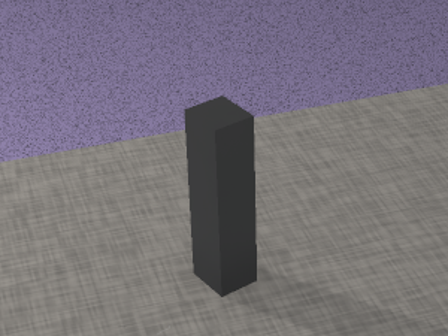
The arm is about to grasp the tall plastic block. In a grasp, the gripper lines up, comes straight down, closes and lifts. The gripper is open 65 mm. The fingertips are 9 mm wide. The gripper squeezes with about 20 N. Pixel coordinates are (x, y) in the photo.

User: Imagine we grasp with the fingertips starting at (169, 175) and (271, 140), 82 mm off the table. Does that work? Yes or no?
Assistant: Yes
